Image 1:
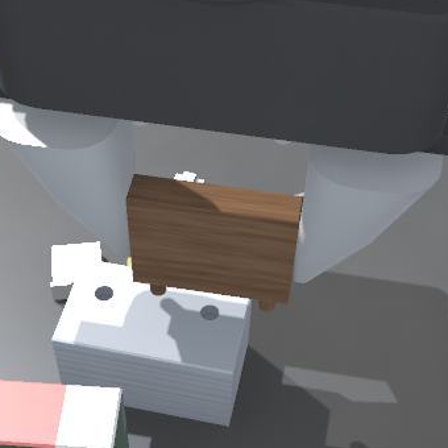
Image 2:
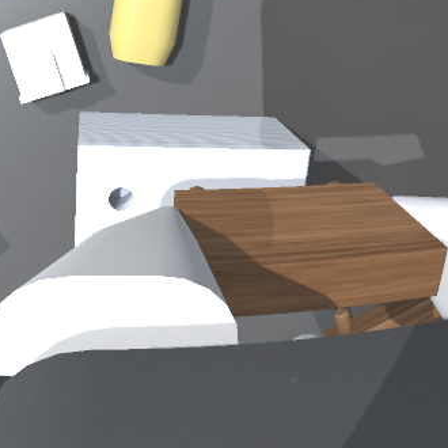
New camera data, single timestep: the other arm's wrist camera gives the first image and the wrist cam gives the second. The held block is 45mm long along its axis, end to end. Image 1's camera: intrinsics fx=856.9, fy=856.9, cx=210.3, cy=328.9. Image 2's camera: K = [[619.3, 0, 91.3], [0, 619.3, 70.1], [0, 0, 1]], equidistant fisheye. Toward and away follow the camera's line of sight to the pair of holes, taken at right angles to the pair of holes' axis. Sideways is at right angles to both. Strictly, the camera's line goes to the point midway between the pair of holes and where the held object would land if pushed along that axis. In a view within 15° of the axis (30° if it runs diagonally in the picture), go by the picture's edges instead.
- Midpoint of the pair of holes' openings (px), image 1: (156,302)
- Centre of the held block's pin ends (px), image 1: (212,298)
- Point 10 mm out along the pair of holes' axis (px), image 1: (155,283)
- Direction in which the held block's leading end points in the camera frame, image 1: [-0.02, 0.58, 0.81]
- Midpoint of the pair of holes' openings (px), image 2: (192,200)
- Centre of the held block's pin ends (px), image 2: (266,193)
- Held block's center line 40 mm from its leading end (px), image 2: (321,273)
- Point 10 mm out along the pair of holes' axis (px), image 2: (199,217)
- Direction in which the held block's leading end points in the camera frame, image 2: [0.00, -0.19, 0.98]
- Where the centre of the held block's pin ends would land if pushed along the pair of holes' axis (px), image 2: (262,188)
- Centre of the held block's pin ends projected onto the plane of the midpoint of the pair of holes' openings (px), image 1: (212,304)
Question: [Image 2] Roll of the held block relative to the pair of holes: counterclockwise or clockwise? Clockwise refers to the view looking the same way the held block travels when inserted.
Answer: Counterclockwise
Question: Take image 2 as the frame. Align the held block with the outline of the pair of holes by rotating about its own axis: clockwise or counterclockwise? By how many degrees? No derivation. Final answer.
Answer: Clockwise, 2°
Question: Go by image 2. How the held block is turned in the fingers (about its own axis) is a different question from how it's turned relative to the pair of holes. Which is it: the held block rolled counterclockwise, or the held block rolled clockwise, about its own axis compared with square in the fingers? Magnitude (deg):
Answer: 0°
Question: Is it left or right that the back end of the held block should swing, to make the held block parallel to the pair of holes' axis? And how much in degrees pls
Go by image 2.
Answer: 0°
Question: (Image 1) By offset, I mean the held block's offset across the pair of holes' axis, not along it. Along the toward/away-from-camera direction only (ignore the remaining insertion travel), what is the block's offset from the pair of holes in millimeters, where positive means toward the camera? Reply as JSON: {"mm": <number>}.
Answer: {"mm": 0.8}
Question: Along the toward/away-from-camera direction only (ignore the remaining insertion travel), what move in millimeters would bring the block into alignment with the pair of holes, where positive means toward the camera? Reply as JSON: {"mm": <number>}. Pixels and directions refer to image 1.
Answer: {"mm": -0.8}
